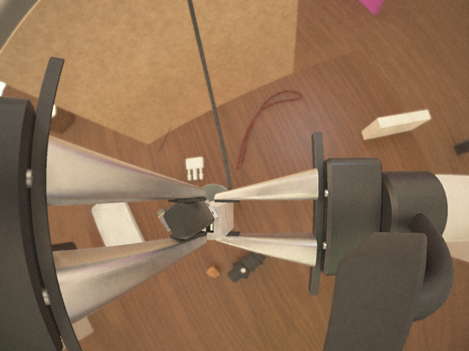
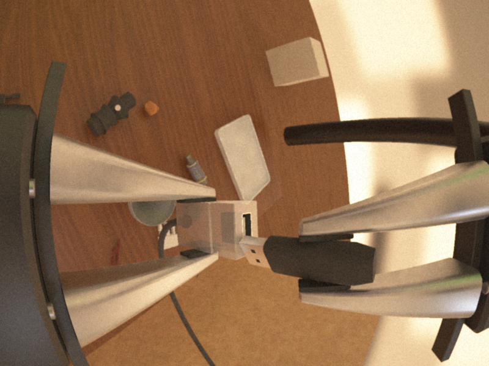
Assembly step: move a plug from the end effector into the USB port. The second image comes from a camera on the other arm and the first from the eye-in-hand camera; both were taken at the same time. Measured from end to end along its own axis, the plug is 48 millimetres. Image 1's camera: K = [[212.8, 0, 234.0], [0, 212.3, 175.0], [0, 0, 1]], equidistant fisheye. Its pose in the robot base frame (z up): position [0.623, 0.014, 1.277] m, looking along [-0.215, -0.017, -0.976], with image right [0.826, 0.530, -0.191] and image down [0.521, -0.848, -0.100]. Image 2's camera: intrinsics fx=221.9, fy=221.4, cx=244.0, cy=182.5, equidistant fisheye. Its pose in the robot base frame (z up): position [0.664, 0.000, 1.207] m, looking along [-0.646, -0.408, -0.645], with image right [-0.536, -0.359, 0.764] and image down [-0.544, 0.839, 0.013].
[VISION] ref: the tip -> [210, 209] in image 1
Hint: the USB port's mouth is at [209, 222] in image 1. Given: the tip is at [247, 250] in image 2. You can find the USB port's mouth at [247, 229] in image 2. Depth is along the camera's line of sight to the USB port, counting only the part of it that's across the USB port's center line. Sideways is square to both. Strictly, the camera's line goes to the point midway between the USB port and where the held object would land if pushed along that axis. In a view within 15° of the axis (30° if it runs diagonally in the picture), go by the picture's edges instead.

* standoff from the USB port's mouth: 0 mm
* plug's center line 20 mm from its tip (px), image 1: [198, 214]
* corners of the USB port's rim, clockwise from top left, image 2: [242, 214], [250, 212], [251, 243], [243, 246]
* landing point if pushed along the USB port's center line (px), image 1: [210, 209]

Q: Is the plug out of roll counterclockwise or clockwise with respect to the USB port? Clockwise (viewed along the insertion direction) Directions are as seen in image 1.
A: counterclockwise

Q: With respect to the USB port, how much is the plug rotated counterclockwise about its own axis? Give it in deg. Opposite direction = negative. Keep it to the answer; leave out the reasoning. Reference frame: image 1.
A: 30.6

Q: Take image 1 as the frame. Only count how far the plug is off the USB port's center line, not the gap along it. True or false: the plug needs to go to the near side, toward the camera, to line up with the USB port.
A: False
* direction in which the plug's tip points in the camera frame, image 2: [-0.76, 0.05, 0.65]
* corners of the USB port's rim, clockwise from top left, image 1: [205, 212], [213, 212], [213, 233], [205, 232]
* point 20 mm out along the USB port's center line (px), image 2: [292, 233]
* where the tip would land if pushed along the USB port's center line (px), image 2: [246, 249]
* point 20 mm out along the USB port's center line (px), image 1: [198, 229]

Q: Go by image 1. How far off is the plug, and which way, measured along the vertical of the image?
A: 7 mm toward the top
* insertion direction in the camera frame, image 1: [0.18, 0.04, 0.98]

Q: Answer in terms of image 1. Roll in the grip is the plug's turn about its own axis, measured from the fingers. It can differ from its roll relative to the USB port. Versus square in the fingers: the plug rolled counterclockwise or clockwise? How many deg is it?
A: counterclockwise, 30.6 deg

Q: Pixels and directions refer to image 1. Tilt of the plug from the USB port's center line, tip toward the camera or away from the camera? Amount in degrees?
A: toward, 0.1 deg
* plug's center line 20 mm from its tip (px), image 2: [292, 257]

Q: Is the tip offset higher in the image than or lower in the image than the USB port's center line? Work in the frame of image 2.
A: lower

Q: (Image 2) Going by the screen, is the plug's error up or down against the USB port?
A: The error is down on the screen.
